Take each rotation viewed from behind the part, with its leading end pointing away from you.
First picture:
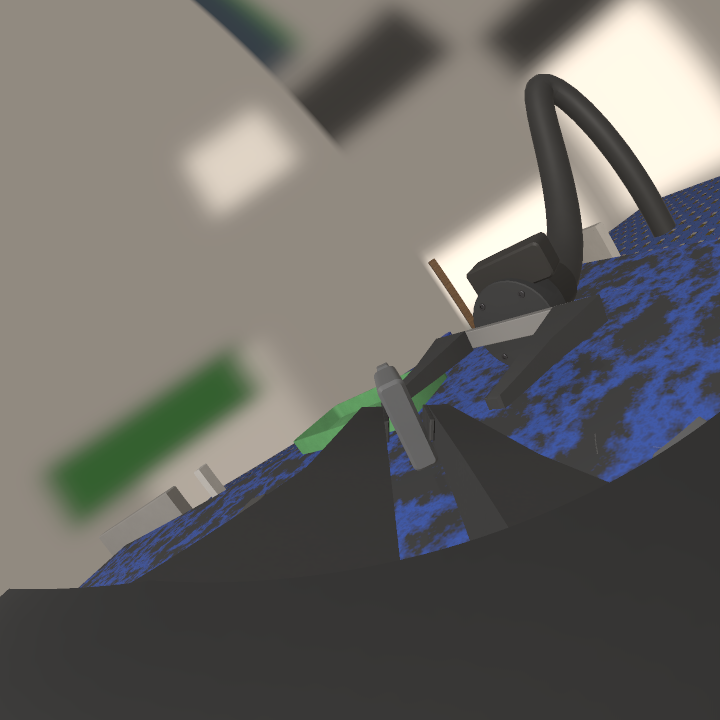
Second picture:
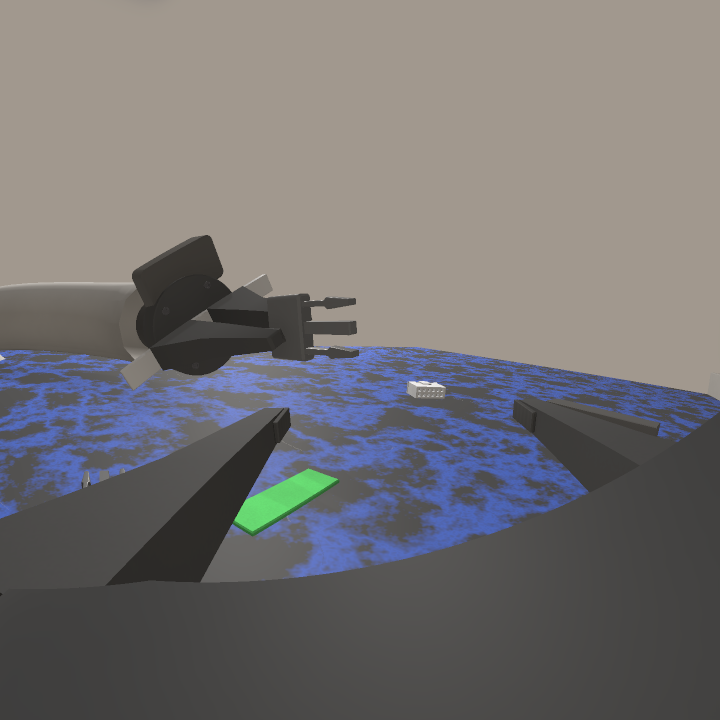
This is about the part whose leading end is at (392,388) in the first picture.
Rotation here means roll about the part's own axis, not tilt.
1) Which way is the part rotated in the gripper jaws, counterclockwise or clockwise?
counterclockwise
